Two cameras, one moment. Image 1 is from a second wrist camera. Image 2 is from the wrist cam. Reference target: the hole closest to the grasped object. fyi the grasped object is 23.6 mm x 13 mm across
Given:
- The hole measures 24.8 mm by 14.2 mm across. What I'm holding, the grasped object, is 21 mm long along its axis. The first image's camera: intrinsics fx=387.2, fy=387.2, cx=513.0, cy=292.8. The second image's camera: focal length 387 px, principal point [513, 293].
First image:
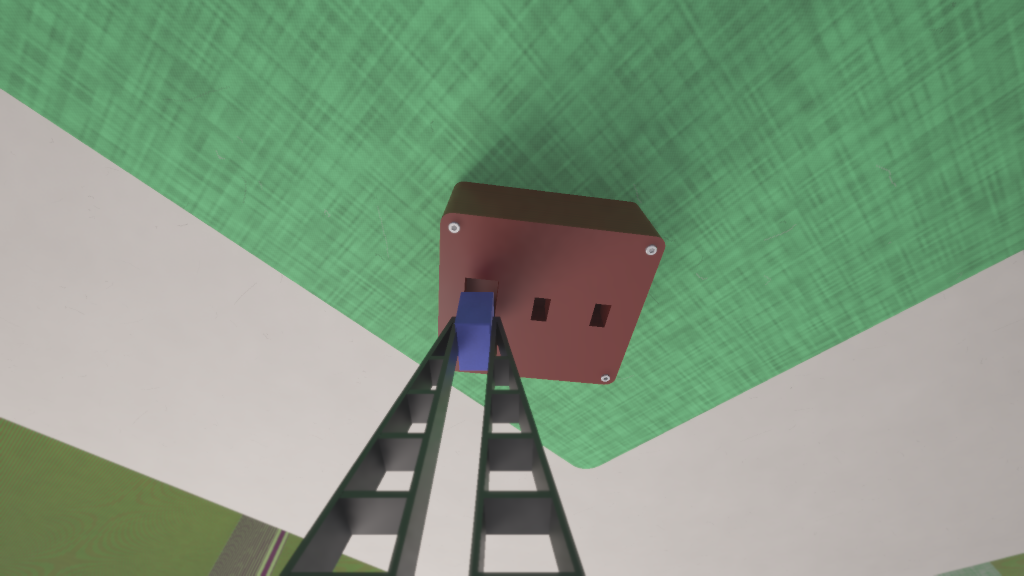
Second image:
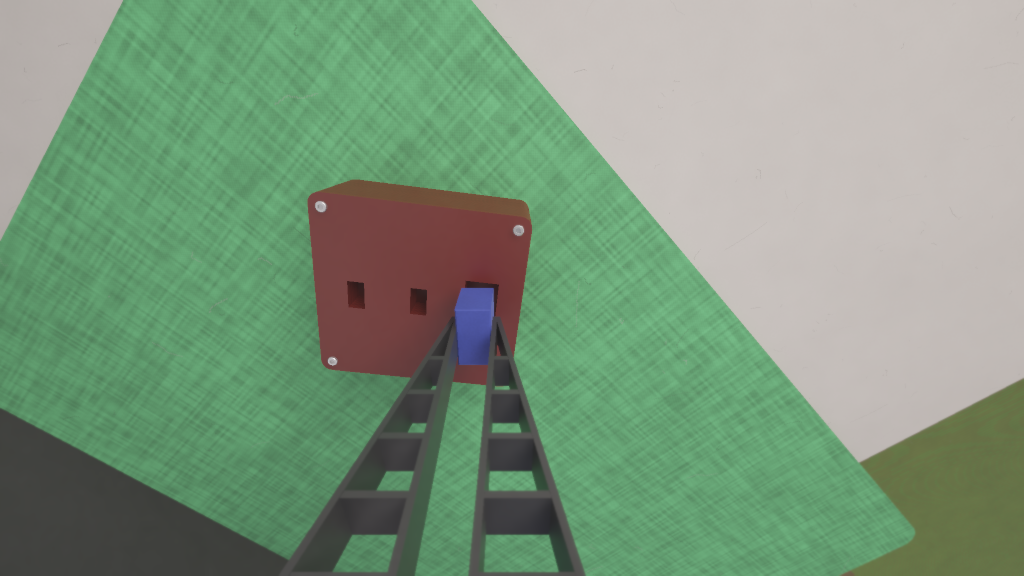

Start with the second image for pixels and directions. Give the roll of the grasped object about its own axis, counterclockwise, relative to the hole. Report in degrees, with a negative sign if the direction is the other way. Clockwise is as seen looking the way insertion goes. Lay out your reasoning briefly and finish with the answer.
Across its leading end, its midline runs from [464, 313] to [492, 313]
Matched to the hole, that would run from [464, 311] to [492, 314]
So it's rolled about 7° counterclockwise
Answer: +7

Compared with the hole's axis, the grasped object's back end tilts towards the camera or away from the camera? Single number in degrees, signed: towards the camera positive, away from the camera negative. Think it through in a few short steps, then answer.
Leading end at [478, 313]
20 mm back along its center line: [474, 336]
If it were straight, that would be at [474, 337]
The difference has a component of 0.3 px towards the camera
At about 2.33 px/mm, that's 0.3 / 2.33 = 0.1 mm
Its back end leans asin(0.1 / 20) = 0° that way
Answer: 0

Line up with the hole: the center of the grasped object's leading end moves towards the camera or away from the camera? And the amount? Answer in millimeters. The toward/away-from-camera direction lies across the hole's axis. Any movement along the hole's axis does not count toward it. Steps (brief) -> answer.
The second image: leading end at [478, 313], hole at [479, 308]
The first image: leading end at [478, 314], hole at [479, 303]
Let g be the gap along the axis, d the offset away from the second image's camera, and s the offset to the right in the second image
s ≈ -0.1 mm
In the second image it looks 2.0 mm out along the axis: 0.44 g + 0.9 d = 2.0
In the first image it looks 4.6 mm out along the axis: 0.58 g - 0.81 d - 0.03 s = 4.6
Solving: g = 6.6 mm, d = -1.0 mm
Answer: away, 1.0 mm
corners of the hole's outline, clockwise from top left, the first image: [465, 277], [499, 281], [493, 327], [462, 324]
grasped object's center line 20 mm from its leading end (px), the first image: [474, 346]
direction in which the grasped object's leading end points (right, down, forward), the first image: [0.00, -0.56, 0.83]
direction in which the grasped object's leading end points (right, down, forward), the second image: [0.00, -0.39, 0.92]
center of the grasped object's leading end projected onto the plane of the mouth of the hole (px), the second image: [479, 306]
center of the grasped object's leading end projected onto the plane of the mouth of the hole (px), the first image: [479, 305]
